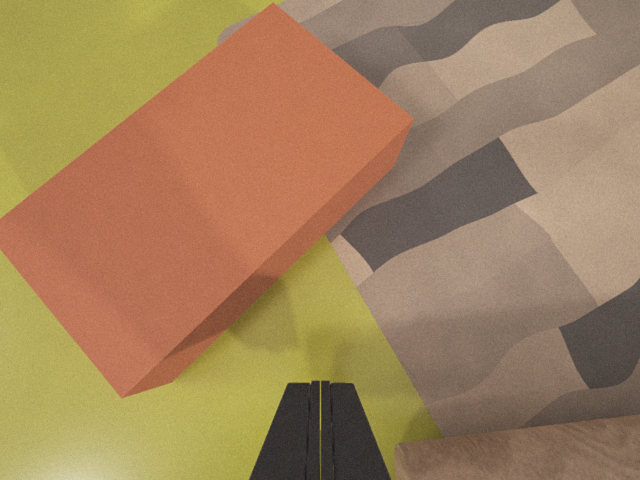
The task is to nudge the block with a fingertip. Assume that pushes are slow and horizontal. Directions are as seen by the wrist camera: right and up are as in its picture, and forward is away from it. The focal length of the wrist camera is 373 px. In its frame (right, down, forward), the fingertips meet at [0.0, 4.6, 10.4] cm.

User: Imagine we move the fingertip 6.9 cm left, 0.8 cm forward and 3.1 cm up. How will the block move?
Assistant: It slides, and turns clockwise by about 35° (seen from above).

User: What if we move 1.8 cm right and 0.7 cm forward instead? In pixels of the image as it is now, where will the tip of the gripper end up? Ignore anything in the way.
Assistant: [381, 395]

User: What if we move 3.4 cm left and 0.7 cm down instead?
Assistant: [197, 430]

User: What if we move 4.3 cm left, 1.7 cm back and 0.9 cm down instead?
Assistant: [136, 475]

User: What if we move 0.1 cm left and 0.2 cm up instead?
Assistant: [317, 399]
